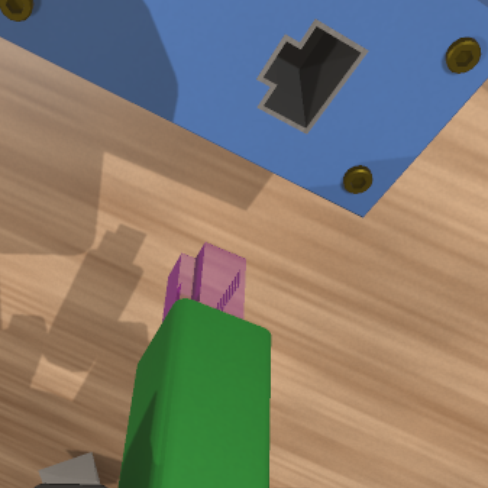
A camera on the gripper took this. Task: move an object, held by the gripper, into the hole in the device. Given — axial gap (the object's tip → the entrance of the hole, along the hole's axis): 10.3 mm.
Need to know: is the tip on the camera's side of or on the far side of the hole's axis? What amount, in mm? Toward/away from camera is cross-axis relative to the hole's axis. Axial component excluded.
23.1 mm to the far side
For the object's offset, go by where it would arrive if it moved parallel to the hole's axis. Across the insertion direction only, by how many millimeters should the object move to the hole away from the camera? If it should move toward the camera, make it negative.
-23.1 mm
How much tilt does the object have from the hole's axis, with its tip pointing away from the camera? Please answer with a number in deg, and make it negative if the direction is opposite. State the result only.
2
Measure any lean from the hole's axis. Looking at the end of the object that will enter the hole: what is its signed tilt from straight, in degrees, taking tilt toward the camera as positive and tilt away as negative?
-2°
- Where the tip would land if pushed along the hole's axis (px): (208, 231)
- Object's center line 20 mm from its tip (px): (199, 376)
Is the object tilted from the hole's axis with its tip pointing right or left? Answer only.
Right
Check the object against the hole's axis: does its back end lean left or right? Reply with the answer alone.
Left
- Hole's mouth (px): (310, 80)
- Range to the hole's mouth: 11.3 cm
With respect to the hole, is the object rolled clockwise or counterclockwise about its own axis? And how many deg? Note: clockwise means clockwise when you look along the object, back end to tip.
4° counterclockwise
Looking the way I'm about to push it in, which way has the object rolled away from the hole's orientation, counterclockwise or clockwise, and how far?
Counterclockwise, 4°.
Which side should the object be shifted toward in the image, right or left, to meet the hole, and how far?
Right, 15.6 mm
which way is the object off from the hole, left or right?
left
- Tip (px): (208, 277)
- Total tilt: 4°
